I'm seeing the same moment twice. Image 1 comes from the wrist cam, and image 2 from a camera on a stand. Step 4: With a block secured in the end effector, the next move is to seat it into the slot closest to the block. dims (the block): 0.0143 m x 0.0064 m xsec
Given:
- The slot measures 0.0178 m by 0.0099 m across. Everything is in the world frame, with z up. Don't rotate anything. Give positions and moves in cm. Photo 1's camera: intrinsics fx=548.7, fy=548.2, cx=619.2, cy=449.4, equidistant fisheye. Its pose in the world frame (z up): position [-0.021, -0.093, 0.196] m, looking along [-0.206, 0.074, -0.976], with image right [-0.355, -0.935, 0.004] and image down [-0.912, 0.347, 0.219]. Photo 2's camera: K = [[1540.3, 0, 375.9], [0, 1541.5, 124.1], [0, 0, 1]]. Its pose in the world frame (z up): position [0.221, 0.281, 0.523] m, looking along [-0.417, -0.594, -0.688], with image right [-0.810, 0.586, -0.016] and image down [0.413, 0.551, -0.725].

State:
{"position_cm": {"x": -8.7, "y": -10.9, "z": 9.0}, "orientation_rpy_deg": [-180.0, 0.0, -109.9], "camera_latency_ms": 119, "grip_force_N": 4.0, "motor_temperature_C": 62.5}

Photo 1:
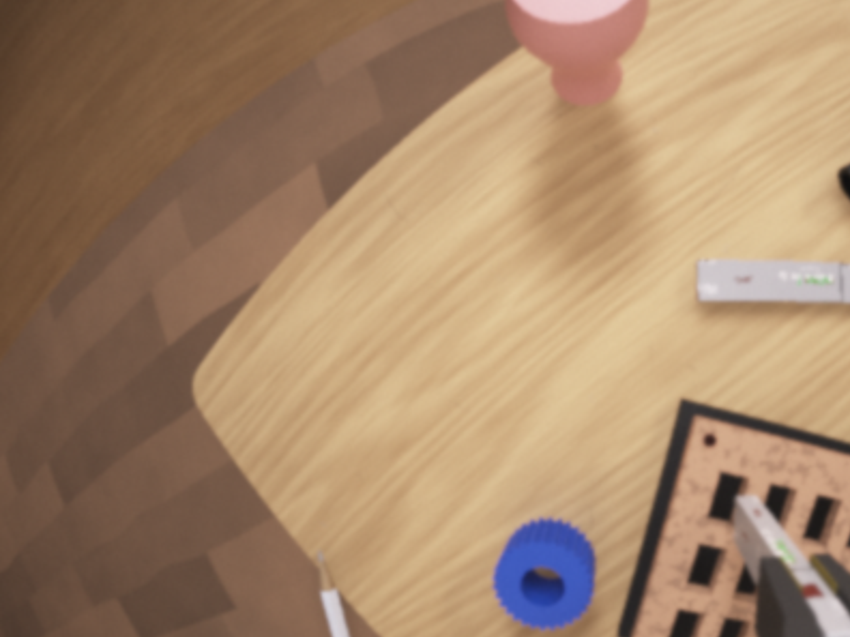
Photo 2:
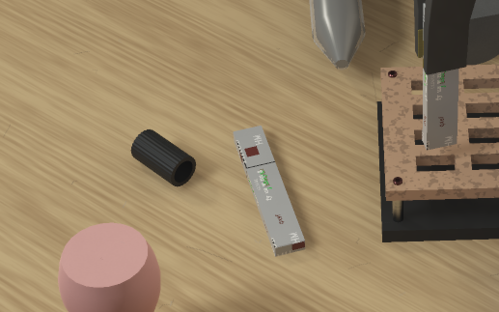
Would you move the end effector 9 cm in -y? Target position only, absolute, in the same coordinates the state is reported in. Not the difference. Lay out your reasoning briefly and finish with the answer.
Now at {"x": -8.7, "y": -10.9, "z": 9.0}
Move by {"x": 0.0, "y": -9.0, "z": 0.0}
x: -8.7 + 0.0 = -8.7
y: -10.9 - 9.0 = -19.9
z: 9.0 + 0.0 = 9.0
Answer: {"x": -8.7, "y": -19.9, "z": 9.0}

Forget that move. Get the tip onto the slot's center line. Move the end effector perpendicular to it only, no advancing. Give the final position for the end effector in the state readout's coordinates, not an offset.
{"x": -8.3, "y": -10.6, "z": 9.0}
